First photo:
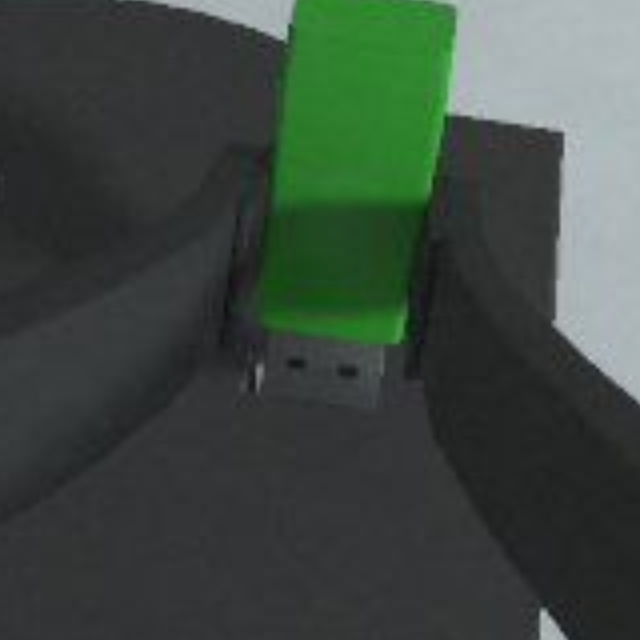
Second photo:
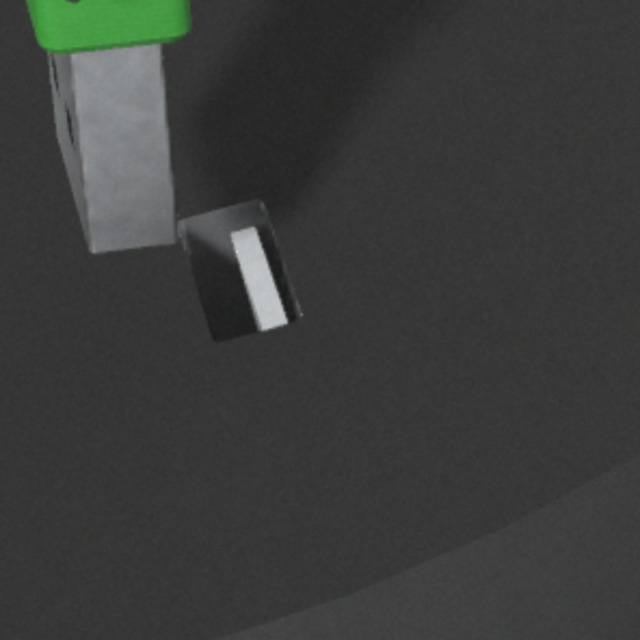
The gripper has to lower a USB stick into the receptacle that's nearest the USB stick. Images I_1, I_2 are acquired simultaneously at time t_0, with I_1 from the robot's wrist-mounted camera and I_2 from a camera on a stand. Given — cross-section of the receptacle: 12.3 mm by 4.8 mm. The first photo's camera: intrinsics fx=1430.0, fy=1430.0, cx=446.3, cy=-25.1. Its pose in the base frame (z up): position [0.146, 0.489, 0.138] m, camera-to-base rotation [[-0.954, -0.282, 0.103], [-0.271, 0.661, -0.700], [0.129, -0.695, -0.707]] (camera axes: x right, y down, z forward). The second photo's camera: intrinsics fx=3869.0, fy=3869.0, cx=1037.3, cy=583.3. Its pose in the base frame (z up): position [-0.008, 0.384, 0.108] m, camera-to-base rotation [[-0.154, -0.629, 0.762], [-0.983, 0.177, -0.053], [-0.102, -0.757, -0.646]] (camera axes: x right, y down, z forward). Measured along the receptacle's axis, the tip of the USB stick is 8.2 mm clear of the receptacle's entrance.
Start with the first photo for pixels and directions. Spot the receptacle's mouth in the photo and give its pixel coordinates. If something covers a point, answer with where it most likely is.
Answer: [299, 380]
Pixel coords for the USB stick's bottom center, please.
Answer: [320, 385]
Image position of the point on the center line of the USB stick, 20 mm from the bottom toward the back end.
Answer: [339, 253]
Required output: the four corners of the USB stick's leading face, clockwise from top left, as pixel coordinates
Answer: [267, 359], [379, 377], [374, 412], [259, 394]
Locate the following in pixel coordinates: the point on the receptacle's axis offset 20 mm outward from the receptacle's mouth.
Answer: [310, 281]
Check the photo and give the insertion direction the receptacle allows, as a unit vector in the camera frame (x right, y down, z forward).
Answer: [-0.13, 0.70, 0.71]
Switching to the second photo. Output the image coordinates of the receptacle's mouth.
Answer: [238, 269]
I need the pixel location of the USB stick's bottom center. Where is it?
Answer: [117, 190]
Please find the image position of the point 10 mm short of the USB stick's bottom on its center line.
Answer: [100, 17]
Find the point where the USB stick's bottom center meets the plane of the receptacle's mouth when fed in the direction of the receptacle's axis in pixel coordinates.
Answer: [157, 318]
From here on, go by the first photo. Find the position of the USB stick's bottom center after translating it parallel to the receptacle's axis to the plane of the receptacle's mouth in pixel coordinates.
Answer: [315, 423]
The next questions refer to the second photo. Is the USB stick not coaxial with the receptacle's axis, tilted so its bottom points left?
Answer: Yes
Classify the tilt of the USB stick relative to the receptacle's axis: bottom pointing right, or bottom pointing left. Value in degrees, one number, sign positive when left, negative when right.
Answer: +10
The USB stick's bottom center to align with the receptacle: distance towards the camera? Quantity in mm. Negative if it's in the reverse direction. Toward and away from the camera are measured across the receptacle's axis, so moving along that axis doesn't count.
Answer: -3
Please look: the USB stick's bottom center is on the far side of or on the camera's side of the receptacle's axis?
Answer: Camera's side
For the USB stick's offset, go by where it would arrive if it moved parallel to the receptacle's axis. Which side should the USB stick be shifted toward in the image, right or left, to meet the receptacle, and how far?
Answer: Right, 5 mm
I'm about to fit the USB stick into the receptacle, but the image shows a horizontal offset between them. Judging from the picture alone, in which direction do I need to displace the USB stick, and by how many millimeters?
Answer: Right, 5 mm.
